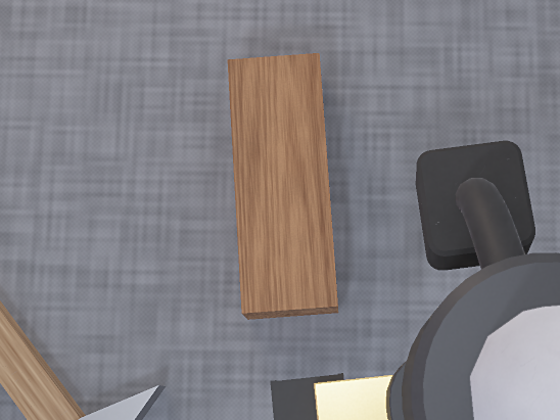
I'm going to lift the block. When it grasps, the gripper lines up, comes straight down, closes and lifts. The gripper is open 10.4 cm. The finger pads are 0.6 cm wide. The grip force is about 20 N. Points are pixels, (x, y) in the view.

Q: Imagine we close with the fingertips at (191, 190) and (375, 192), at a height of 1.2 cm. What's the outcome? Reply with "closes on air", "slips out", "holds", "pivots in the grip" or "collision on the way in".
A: holds
